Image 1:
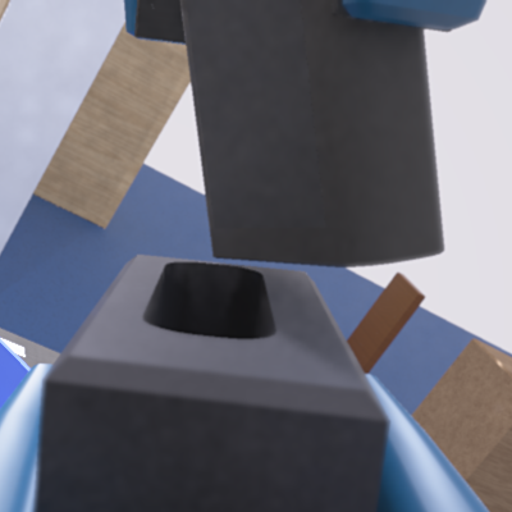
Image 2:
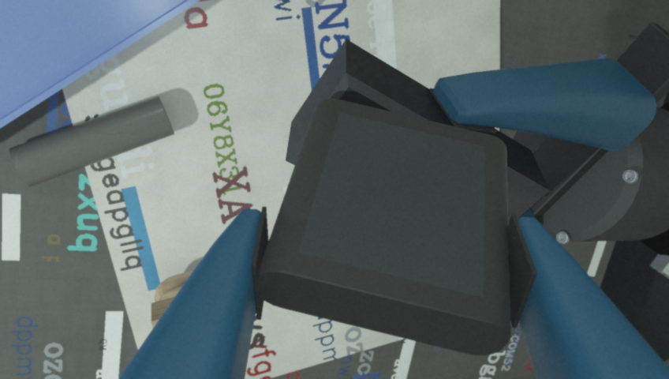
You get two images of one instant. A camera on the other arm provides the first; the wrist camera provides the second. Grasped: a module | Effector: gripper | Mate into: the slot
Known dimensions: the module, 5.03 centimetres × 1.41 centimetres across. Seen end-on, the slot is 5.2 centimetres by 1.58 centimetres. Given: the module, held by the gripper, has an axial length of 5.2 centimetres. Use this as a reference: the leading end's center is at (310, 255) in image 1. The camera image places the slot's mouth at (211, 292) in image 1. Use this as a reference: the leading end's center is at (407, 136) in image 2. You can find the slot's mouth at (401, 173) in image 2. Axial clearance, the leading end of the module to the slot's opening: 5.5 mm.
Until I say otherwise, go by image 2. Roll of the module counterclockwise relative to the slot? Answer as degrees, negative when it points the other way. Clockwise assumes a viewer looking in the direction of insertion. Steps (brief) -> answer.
Across its leading end, its midline runs from (313, 114) to (503, 159)
Matched to the slot, that would run from (325, 86) to (482, 182)
So it's rolled about 23° counterclockwise
Answer: 23

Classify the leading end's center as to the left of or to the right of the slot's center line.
Right

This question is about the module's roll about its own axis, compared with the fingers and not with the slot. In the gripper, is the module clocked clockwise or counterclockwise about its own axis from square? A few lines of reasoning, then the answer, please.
Across its leading end, its midline runs from (313, 114) to (503, 159)
Square in the fingers, that would run from (312, 122) to (506, 151)
So it's rolled about 6° clockwise
Answer: Clockwise

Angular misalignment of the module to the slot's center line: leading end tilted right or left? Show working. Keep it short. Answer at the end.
Leading end at (407, 136)
50 mm back along its center line: (381, 305)
If it were straight, that would be at (431, 283)
The difference has a component of 53.6 px left
At about 5.24 px/mm, that's 53.6 / 5.24 = 10.2 mm
Its tail end leans asin(10.2 / 50) = 12° that way, so its leading end points right
Answer: Right

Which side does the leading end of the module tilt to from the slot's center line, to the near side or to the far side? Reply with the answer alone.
Near side

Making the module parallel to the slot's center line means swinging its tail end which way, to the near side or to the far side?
Near side

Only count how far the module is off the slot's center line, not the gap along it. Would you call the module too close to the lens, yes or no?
Yes

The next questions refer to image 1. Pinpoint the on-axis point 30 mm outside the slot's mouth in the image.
(236, 70)

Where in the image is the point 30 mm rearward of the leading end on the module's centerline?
(286, 44)

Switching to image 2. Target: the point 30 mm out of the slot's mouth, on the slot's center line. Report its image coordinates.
(410, 248)

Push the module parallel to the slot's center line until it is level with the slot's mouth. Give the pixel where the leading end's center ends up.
(405, 125)

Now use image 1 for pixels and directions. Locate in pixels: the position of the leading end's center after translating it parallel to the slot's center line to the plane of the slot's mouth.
(305, 291)

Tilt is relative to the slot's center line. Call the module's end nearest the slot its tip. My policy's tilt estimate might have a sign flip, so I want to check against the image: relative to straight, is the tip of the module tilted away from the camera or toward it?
The tip is tilted toward the camera.

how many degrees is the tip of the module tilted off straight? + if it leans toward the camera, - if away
+3°
